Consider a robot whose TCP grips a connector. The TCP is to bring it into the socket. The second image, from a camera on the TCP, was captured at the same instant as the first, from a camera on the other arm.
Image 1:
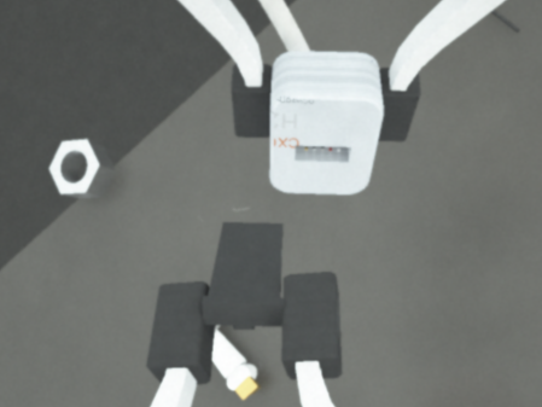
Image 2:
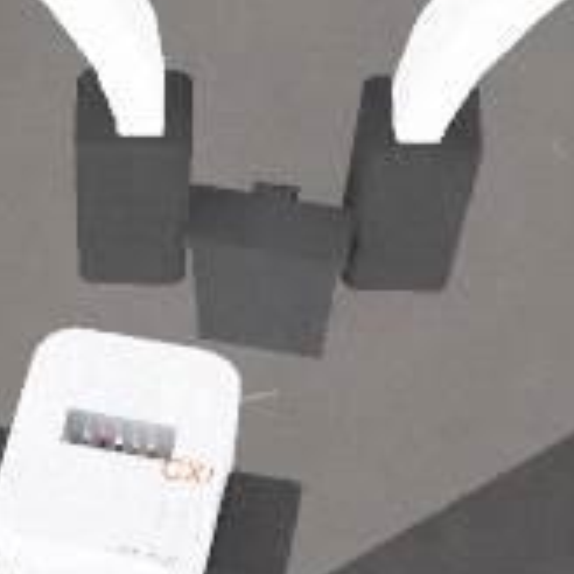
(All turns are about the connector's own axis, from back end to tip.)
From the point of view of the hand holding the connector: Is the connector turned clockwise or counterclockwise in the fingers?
clockwise
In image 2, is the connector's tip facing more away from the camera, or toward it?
away
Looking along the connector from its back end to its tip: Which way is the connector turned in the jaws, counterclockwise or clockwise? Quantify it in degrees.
9 degrees clockwise
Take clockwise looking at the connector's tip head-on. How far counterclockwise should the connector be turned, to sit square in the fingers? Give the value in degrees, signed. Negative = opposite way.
-9
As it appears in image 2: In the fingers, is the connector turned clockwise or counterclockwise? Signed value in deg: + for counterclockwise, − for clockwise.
-9
